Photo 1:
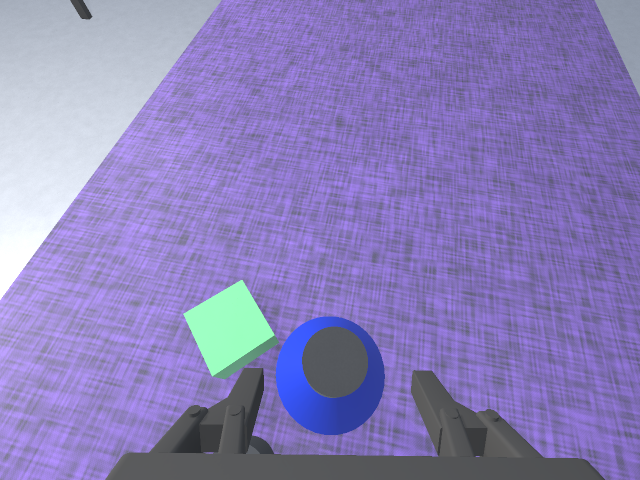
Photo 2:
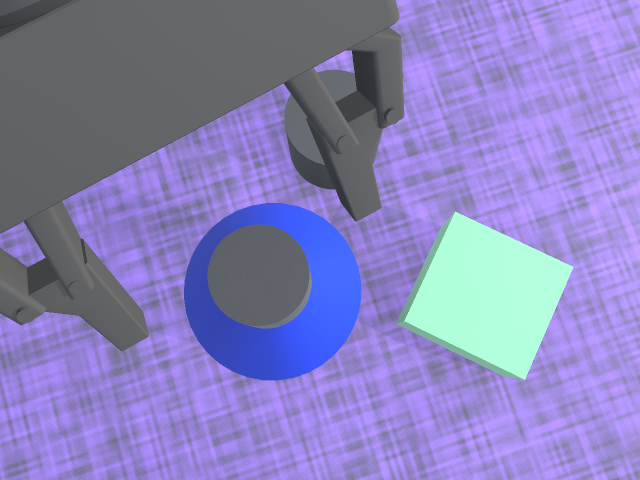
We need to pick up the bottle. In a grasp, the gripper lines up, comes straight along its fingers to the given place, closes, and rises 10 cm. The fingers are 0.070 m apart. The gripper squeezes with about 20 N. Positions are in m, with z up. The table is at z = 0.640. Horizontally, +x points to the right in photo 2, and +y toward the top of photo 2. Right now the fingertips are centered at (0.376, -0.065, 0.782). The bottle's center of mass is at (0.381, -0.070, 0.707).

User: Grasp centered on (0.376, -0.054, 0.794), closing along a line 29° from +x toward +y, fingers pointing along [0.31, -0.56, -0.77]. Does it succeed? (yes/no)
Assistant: no
